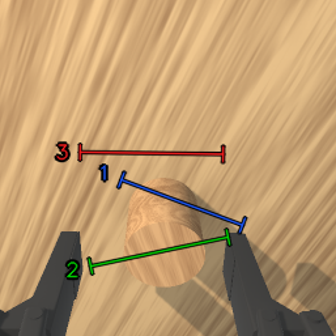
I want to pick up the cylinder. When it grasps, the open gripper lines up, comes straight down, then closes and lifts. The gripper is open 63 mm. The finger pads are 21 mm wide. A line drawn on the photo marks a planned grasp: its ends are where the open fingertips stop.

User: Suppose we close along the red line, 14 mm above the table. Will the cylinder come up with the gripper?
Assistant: No
